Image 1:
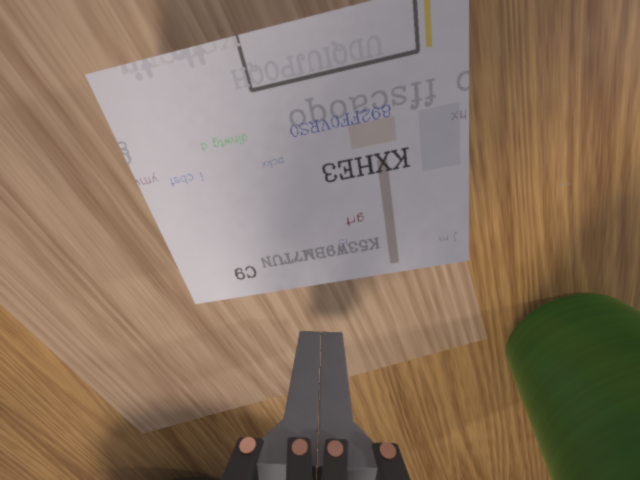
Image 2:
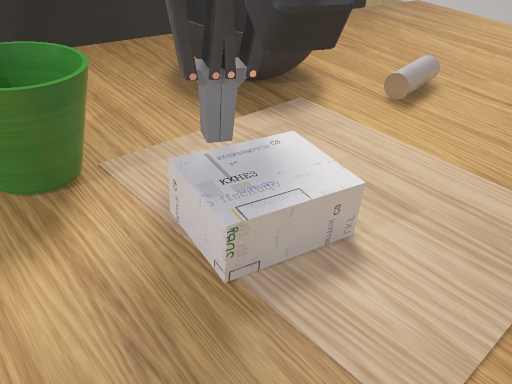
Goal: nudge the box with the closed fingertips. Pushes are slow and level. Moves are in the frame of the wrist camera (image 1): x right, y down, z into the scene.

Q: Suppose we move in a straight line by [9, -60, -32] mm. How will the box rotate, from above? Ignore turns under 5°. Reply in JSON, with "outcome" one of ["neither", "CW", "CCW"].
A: {"outcome": "CCW"}
